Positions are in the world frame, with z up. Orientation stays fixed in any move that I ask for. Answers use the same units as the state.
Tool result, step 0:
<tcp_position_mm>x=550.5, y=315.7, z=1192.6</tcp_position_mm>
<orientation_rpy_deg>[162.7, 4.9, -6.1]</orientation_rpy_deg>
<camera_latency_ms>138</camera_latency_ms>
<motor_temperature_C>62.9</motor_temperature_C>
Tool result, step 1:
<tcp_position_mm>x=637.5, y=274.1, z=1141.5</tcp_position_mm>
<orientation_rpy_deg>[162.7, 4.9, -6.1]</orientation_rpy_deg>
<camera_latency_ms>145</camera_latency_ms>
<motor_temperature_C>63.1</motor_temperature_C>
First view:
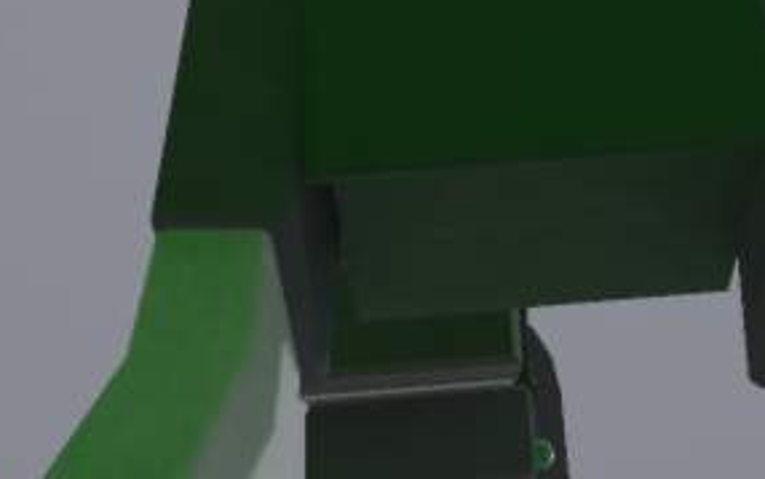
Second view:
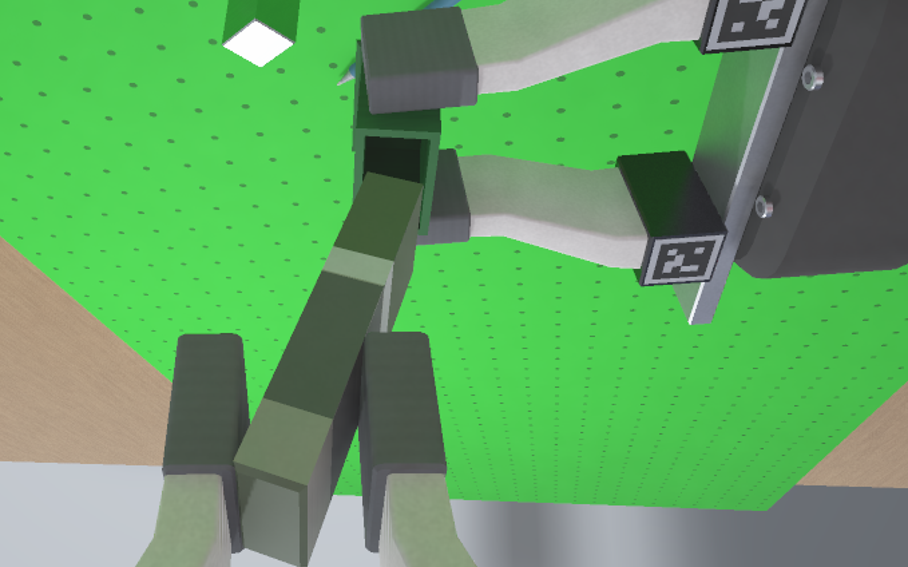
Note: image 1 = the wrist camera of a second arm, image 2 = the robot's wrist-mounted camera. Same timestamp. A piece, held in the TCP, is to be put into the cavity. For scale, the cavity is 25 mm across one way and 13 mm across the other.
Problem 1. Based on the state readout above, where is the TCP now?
x=637.5, y=274.1, z=1141.5
